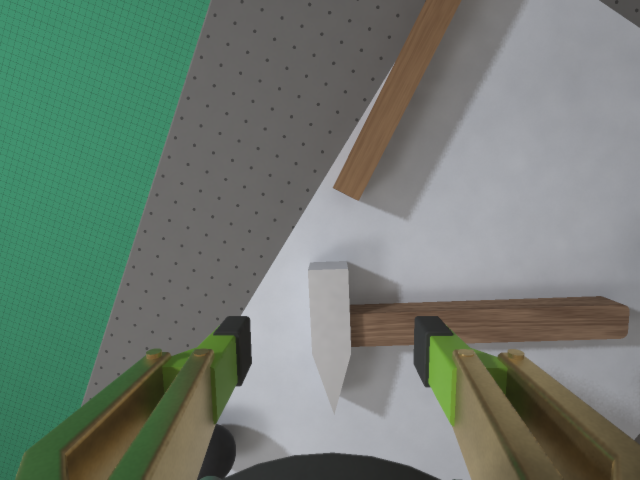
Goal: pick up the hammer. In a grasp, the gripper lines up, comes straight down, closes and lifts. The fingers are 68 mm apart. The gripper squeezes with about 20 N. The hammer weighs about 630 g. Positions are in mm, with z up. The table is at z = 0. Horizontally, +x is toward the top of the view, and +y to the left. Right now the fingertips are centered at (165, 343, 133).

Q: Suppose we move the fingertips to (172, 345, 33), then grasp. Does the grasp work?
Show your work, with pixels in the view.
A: Open fingertips: (279, 272) and (377, 272)
Their height above the table: 33 mm
Way in: clear.
Between the pads: nothing. They close 5 mm short of it.
Answer: No

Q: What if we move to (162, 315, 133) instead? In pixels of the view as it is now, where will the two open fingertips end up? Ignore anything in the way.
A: (316, 349) and (480, 350)

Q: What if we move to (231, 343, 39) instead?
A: (280, 186) and (383, 185)
